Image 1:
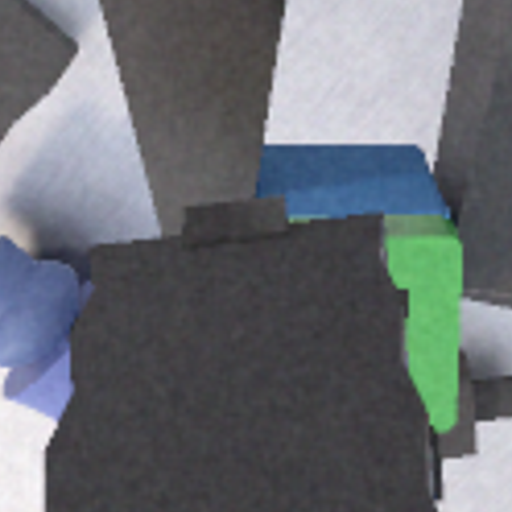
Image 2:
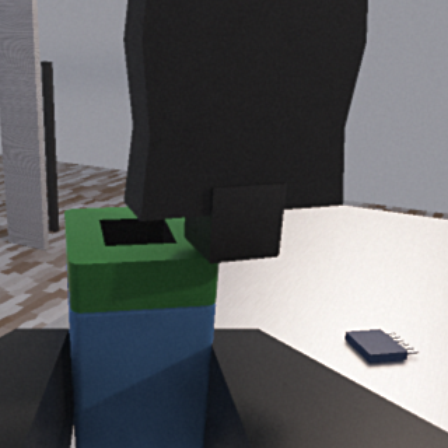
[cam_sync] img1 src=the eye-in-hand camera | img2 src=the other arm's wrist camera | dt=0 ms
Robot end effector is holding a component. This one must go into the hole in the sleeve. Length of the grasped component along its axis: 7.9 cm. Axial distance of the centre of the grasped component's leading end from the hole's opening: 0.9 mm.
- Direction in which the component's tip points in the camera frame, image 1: [-0.02, -0.41, 0.91]
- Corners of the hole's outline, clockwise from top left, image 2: [98, 219], [163, 217], [177, 243], [104, 246]
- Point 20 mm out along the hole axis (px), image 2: [138, 59]
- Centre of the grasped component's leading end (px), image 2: [229, 248]
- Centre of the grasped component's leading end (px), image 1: [241, 246]
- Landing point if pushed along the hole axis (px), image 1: [241, 242]
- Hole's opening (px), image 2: [136, 230]
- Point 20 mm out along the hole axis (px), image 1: [374, 438]
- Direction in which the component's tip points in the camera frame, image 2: [-0.01, 0.93, 0.37]
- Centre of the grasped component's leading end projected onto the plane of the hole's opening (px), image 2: [228, 255]
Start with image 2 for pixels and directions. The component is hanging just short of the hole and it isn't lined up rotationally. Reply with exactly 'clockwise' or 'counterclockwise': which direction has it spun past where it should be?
counterclockwise
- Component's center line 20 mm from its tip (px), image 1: [241, 352]
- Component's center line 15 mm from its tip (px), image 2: [239, 110]
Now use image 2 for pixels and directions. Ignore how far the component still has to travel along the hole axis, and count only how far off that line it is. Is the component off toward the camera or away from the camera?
toward the camera
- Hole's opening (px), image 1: [355, 337]
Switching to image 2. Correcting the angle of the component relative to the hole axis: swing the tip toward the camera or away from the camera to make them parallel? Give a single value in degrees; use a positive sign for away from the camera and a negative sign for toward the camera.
4
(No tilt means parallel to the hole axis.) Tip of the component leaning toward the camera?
Yes
